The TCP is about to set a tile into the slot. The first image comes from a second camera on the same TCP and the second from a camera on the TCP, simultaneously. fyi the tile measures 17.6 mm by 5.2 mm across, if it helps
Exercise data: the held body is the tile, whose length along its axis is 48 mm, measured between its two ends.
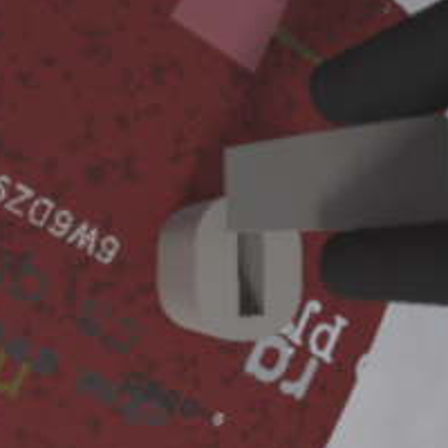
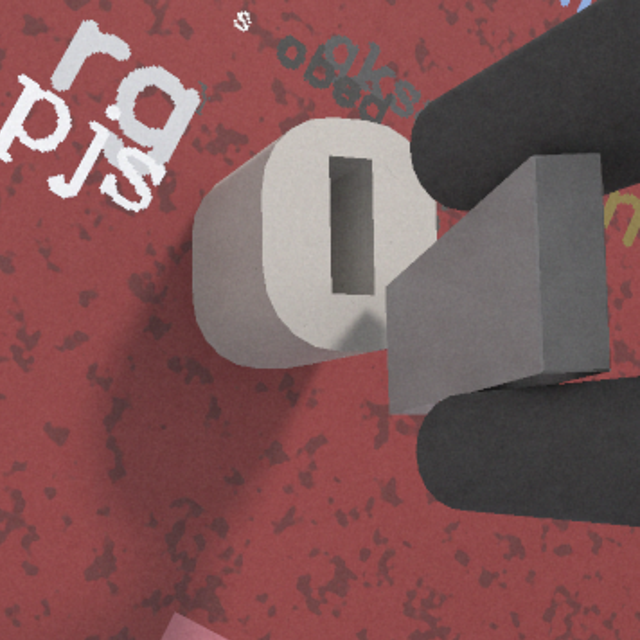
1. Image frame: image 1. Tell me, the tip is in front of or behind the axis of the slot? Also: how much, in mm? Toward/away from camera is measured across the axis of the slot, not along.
in front, 4 mm

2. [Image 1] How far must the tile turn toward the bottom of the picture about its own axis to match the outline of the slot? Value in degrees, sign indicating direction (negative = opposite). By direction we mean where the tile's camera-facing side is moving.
0

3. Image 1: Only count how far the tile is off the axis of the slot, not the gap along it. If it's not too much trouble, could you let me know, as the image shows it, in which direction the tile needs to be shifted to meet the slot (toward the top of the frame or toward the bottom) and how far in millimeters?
Toward the bottom of the frame, 18 mm

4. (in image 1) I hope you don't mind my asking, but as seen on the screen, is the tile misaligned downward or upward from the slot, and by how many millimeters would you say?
Upward, 18 mm

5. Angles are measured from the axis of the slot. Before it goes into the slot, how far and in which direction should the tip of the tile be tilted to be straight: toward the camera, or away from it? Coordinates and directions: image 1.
22° away from the camera

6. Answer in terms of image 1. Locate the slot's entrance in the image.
(251, 273)

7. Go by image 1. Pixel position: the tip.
(232, 191)

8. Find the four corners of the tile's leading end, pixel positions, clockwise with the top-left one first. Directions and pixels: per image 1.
(223, 148), (239, 152), (241, 232), (225, 232)

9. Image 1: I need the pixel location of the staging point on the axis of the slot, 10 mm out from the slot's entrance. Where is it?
(275, 273)

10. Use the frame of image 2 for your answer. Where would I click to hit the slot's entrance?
(352, 225)

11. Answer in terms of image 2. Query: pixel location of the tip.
(406, 350)

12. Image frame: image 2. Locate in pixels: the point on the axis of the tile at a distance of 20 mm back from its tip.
(454, 324)

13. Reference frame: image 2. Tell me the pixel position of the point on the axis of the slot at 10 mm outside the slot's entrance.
(397, 205)

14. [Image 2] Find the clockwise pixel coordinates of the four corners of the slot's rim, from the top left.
(329, 155), (372, 159), (374, 295), (331, 293)

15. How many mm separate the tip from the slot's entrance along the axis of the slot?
3 mm

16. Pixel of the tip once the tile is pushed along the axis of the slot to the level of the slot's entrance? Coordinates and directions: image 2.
(391, 353)

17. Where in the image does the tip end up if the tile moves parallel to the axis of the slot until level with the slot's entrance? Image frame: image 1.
(226, 193)

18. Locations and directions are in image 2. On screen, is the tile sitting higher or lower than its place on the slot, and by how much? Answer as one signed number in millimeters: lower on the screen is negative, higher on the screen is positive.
-19 mm

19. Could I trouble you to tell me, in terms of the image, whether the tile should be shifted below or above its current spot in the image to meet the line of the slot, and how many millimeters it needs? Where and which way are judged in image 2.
Above, 19 mm
